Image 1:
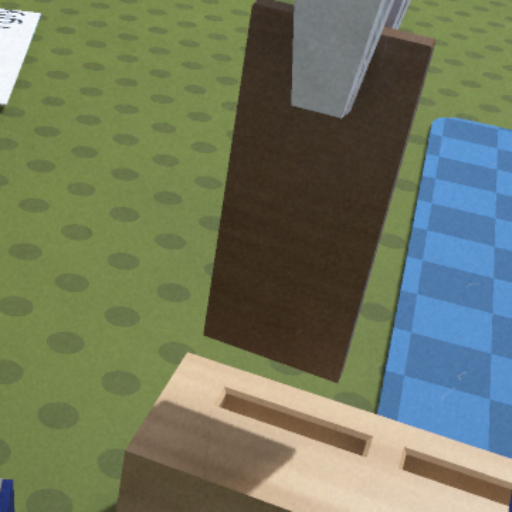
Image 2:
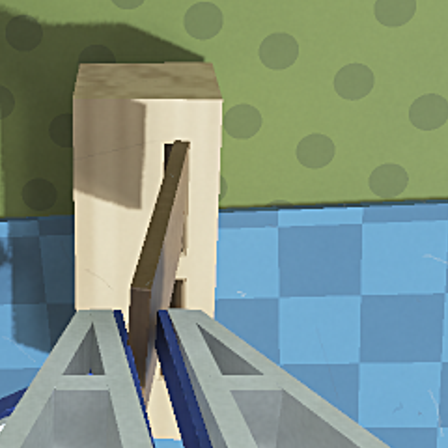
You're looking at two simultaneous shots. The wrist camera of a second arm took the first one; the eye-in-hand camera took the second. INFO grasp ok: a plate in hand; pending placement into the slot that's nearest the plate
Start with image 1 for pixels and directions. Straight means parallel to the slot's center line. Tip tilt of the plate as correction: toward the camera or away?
As correction, the tip should be tilted 8° toward the camera.
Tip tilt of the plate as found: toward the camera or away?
As found, the tip is tilted 8° away from the camera.
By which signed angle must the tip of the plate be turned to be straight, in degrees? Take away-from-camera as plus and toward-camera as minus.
-8°
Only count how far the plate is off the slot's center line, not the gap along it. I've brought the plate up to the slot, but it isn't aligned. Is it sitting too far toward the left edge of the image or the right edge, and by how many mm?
The left edge, 5.1 mm
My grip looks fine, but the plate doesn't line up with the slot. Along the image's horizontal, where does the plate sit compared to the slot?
To the left of it.
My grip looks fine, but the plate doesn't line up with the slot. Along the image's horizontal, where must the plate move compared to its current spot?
To the right of it.
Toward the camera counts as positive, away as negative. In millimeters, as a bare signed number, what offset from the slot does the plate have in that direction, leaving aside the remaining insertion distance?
-0.8
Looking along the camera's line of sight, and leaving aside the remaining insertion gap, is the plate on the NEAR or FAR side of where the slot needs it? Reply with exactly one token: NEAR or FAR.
FAR
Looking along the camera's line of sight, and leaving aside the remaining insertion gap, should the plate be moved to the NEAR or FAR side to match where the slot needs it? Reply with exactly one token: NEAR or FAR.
NEAR
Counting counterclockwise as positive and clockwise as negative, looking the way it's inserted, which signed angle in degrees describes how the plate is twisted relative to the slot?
-2°
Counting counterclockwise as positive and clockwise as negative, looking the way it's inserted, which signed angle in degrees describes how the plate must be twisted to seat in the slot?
2°
